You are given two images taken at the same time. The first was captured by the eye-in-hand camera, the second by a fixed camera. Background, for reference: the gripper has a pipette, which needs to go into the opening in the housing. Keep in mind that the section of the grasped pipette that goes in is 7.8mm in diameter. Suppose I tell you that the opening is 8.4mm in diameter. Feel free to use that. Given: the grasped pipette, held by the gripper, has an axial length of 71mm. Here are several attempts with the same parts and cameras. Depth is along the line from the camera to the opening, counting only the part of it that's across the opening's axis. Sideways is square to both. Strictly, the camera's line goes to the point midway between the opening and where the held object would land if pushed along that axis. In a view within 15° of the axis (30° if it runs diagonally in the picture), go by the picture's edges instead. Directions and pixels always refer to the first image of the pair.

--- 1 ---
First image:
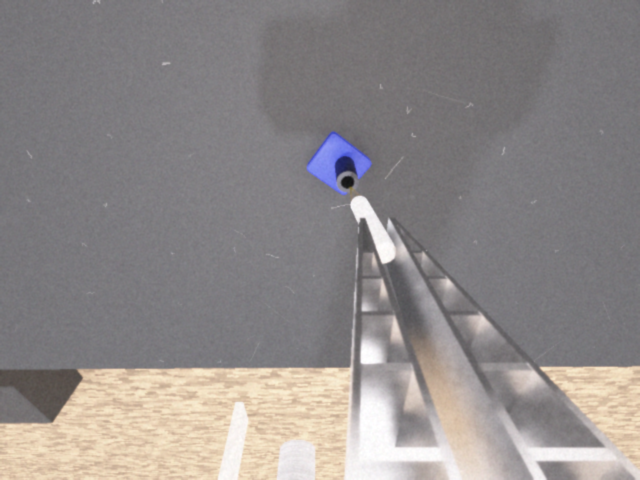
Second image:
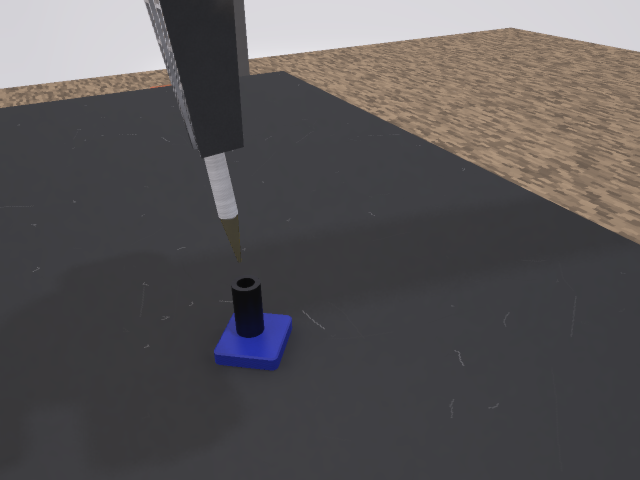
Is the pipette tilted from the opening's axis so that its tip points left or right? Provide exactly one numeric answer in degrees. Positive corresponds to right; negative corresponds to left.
-6.1
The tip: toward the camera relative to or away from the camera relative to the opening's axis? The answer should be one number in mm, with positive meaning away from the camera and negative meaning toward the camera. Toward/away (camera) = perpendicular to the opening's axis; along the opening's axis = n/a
-1.3
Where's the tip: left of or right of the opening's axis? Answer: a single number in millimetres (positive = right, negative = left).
1.2
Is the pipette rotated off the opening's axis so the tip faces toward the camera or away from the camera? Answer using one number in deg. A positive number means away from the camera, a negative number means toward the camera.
4.3
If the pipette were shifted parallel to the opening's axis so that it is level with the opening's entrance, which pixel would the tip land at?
(349, 179)
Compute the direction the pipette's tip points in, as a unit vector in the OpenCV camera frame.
[-0.09, -0.49, 0.87]

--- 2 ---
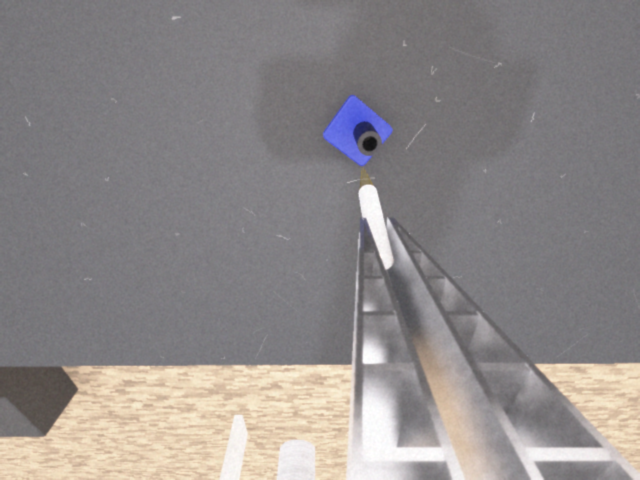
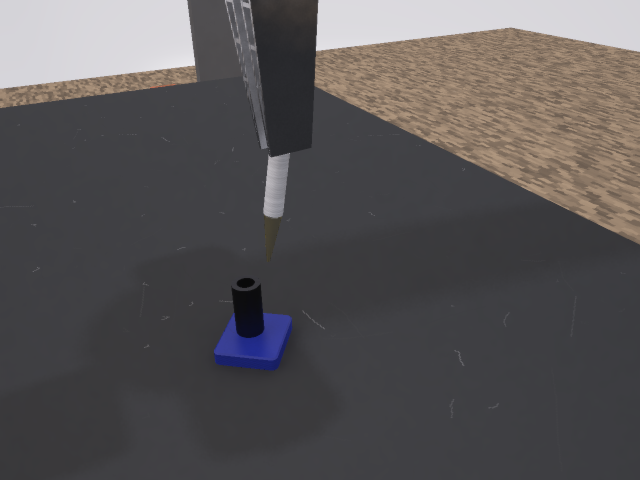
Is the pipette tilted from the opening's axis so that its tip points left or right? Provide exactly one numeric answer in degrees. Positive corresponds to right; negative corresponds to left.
4.6
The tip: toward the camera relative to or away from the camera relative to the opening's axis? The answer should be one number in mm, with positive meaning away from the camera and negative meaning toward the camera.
7.0
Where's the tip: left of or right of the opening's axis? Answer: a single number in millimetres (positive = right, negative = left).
-8.5
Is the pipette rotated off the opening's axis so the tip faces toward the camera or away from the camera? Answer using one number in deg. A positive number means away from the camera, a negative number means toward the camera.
-8.1
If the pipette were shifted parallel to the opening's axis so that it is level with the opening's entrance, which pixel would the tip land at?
(360, 162)
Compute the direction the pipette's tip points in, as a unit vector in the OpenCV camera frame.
[0.01, -0.67, 0.74]

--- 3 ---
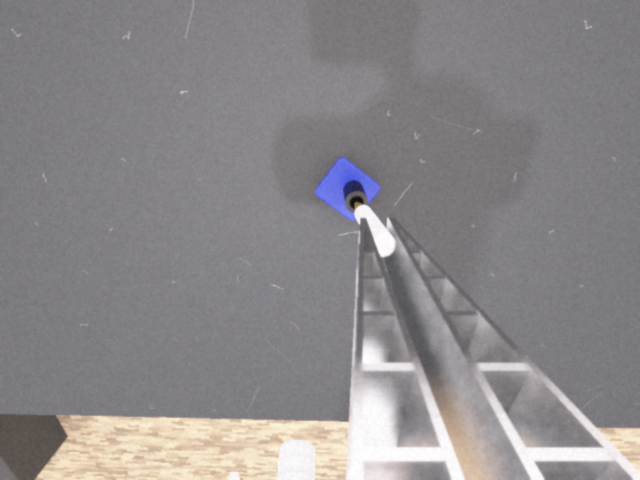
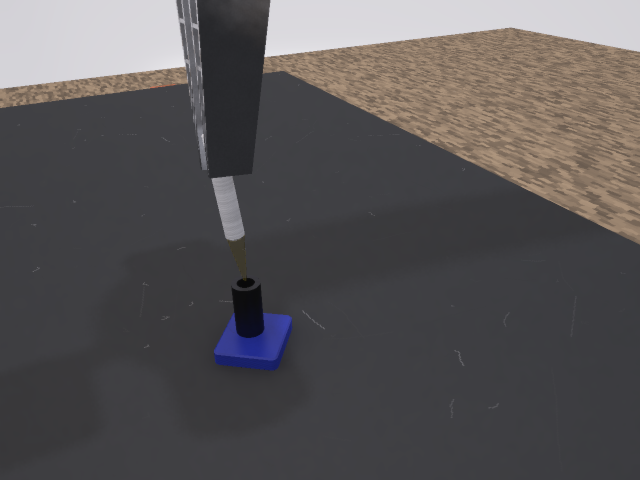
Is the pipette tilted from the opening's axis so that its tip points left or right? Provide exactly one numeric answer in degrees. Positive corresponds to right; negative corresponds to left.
-4.5
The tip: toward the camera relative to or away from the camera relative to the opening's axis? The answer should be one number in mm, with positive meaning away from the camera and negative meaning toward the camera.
-0.2
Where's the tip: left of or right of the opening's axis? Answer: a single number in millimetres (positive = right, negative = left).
-0.1
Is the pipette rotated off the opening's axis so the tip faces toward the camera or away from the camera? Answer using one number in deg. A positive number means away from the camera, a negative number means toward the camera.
4.3
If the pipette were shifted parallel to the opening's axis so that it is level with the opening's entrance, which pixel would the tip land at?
(356, 202)
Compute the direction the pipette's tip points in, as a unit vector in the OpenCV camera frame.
[-0.03, -0.33, 0.94]

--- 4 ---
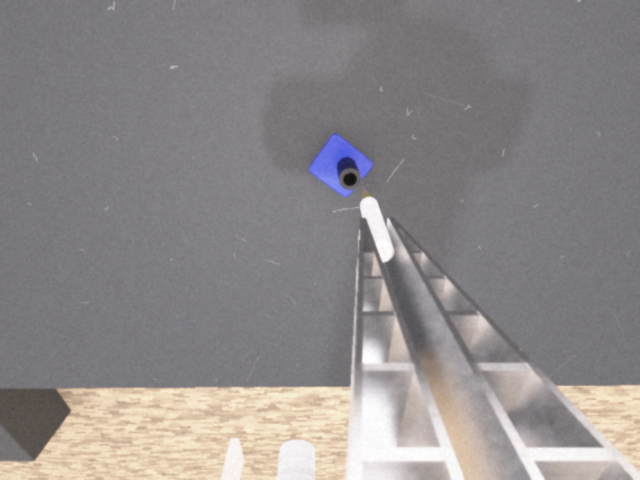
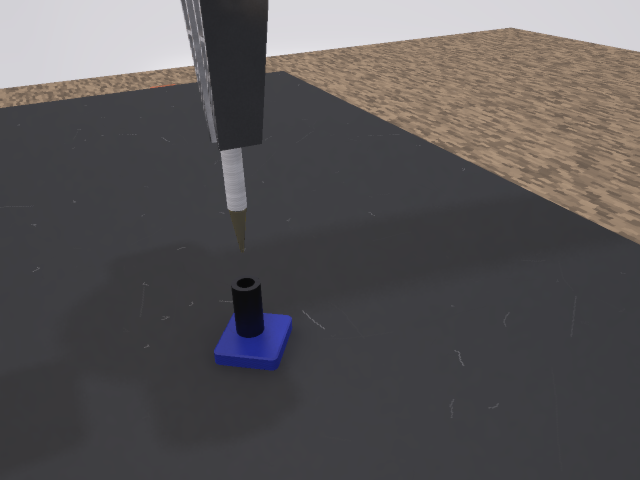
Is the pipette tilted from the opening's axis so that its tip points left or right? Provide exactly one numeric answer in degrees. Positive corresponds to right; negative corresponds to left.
1.7
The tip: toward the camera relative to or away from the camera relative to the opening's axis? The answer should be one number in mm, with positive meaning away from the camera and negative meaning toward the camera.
4.4
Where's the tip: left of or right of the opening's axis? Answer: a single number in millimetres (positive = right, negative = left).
6.0
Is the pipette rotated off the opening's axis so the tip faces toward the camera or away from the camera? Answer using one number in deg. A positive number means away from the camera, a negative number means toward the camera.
2.1
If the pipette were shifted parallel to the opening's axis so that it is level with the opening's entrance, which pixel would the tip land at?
(361, 182)
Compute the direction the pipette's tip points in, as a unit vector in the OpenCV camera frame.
[0.04, -0.47, 0.88]

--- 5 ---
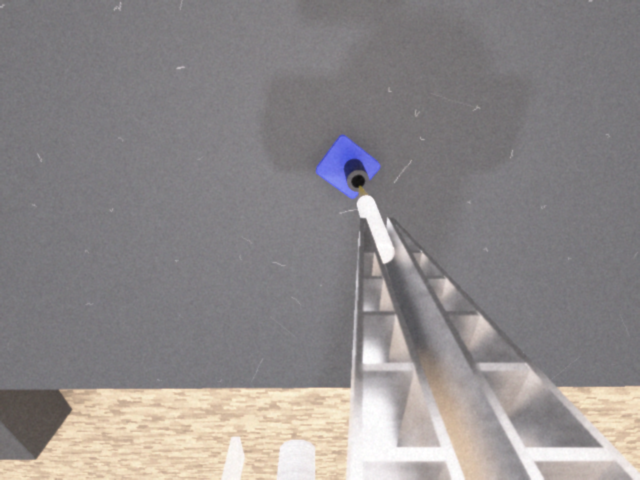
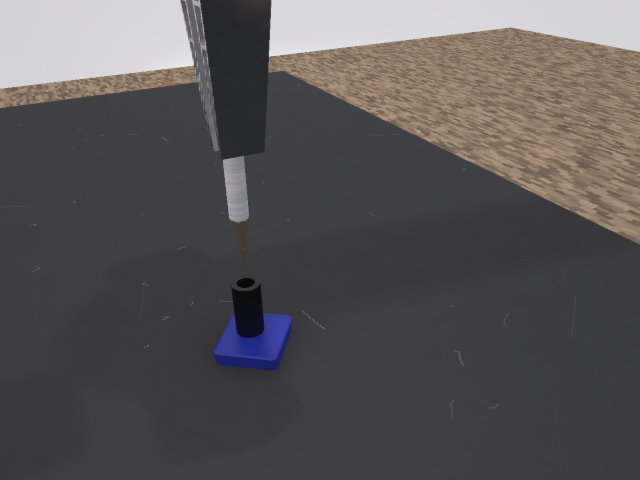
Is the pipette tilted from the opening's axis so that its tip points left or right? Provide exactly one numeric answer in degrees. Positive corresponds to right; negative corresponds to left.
0.0
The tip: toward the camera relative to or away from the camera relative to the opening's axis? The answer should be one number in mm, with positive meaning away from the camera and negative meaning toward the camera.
0.0
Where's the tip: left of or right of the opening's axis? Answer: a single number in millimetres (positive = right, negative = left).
0.0
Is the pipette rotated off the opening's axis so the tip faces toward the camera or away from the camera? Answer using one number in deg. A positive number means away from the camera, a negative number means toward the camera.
0.0
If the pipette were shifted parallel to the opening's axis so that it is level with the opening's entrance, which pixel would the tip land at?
(358, 181)
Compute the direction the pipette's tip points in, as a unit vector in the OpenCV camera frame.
[0.00, -0.49, 0.87]
